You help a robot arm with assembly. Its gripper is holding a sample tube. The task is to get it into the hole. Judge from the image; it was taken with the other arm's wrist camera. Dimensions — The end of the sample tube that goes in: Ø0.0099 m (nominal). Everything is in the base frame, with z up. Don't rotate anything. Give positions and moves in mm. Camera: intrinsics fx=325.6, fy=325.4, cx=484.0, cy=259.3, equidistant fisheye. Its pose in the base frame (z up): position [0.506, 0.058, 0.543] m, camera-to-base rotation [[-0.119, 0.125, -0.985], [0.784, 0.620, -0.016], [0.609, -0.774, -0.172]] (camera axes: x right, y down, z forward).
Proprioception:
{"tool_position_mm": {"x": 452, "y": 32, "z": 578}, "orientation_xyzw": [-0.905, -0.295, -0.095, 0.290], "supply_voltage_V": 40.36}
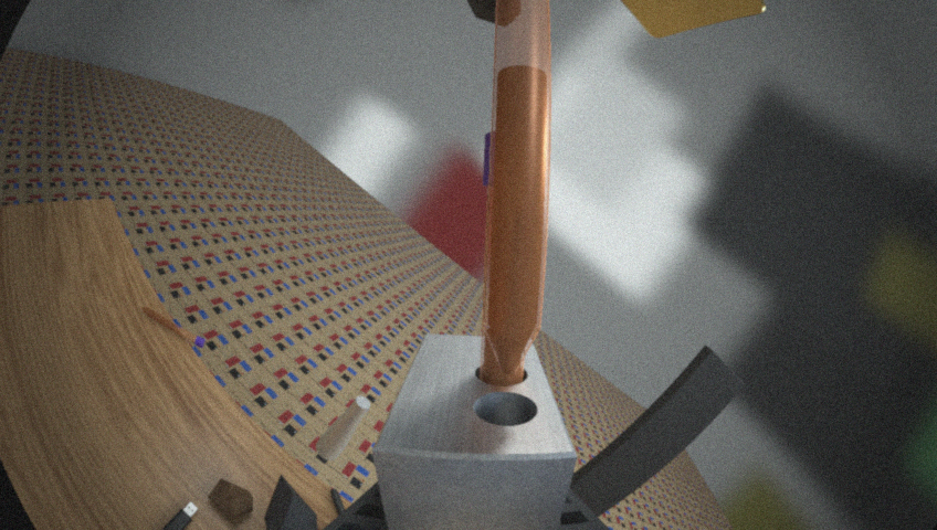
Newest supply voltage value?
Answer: 40.36 V
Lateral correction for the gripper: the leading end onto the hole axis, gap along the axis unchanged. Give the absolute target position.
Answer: {"x": 452, "y": 32, "z": 578}
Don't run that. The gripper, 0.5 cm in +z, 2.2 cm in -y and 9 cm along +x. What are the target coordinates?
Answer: {"x": 542, "y": 10, "z": 583}
